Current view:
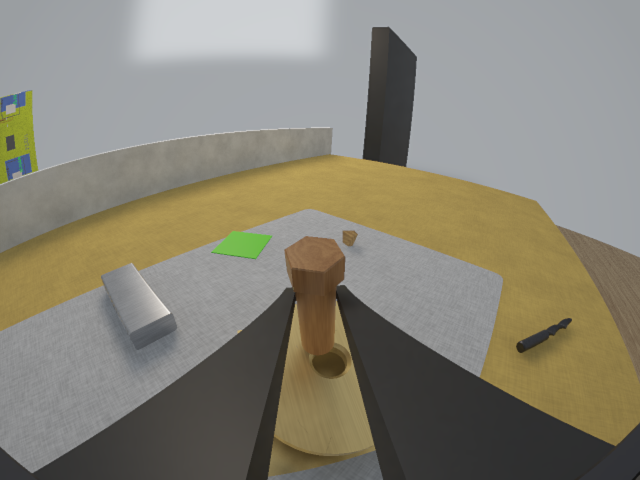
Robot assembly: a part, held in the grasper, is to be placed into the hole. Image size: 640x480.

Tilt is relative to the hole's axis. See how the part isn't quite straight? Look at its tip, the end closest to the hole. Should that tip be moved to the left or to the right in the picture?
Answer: Left
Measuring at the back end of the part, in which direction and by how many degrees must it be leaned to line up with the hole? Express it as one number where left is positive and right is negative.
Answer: -7.6°
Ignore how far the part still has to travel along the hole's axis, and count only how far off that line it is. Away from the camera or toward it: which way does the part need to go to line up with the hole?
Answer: toward
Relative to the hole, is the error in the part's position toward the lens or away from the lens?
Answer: Away from the lens
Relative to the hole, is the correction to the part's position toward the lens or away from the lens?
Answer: Toward the lens
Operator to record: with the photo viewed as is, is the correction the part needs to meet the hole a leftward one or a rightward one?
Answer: Rightward
